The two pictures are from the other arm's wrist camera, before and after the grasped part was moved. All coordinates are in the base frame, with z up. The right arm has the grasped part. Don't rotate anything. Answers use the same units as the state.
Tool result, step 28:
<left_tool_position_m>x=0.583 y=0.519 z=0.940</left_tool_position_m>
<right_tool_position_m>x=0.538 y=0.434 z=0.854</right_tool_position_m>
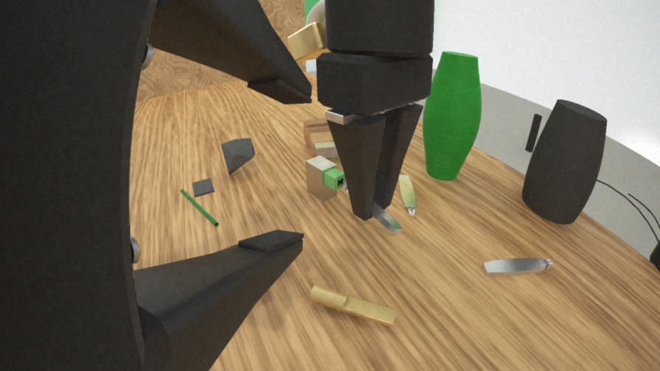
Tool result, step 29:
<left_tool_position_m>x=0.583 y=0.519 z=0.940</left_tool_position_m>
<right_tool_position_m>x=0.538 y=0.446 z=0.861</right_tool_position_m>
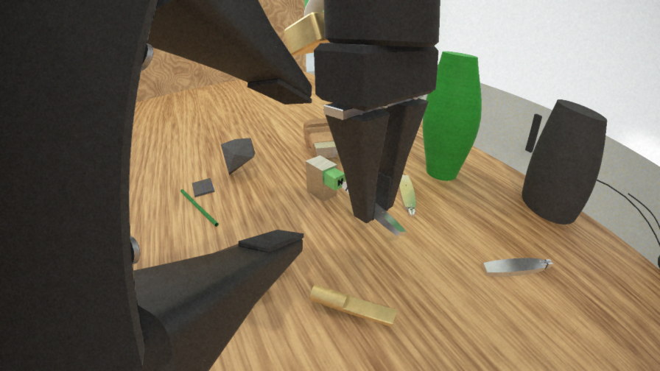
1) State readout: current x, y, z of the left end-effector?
x=0.583 y=0.519 z=0.940
